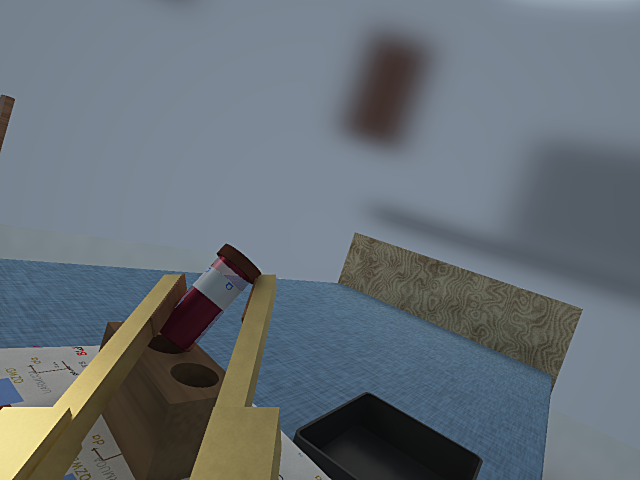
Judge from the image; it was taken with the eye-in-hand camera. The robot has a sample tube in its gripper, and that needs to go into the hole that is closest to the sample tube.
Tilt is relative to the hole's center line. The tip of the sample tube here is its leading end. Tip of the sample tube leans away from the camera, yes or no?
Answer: No
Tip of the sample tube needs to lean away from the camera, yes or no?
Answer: Yes
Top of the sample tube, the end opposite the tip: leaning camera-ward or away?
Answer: Away
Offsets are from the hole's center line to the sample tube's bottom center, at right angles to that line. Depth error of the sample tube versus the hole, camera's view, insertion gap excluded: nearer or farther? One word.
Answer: nearer
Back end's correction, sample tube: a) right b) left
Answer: b
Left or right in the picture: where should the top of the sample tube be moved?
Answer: Left
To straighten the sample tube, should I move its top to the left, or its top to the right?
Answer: Top to the left
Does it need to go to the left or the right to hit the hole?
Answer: left
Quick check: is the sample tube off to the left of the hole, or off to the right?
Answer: It's off to the right.
